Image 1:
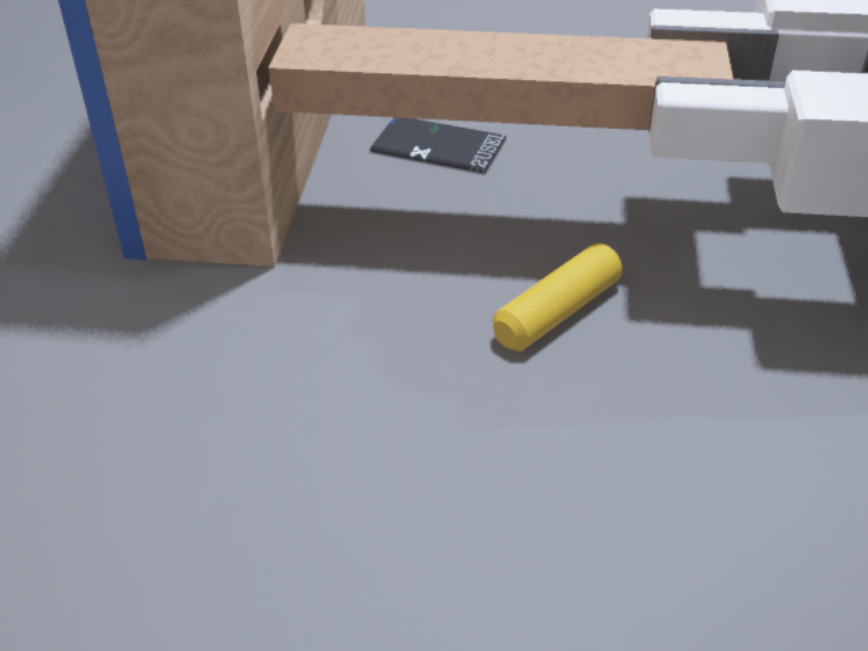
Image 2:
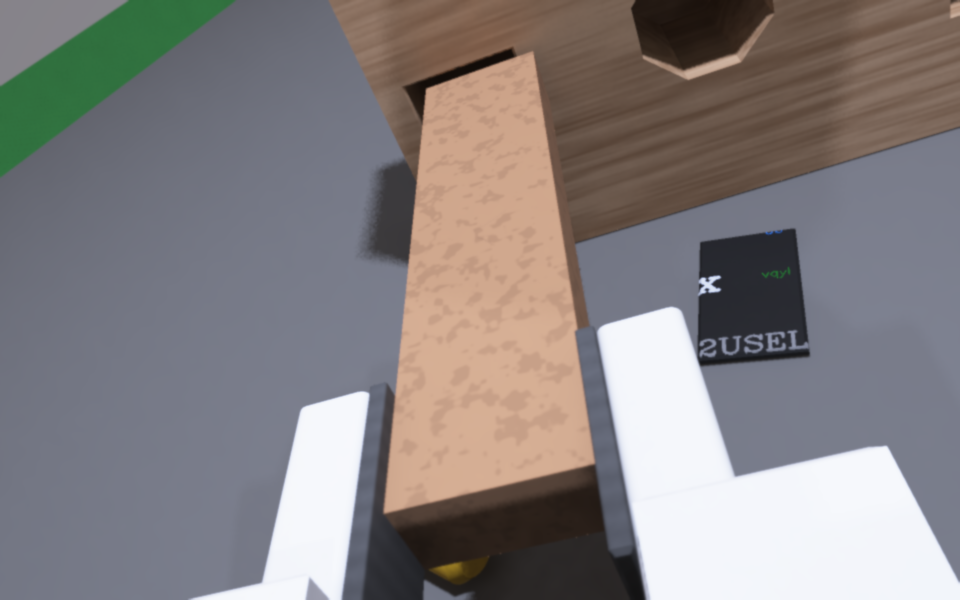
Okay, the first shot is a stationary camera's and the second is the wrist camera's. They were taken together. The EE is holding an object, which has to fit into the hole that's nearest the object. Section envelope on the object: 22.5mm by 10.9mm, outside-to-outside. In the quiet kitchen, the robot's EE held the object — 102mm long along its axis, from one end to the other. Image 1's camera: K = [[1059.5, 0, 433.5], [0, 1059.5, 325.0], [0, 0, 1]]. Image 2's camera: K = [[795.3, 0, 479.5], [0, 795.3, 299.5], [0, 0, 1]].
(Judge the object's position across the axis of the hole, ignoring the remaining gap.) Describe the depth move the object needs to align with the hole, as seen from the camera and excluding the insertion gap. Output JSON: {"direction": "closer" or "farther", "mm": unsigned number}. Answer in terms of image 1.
{"direction": "closer", "mm": 4}

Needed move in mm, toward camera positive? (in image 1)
4 mm

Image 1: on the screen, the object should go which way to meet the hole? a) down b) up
a
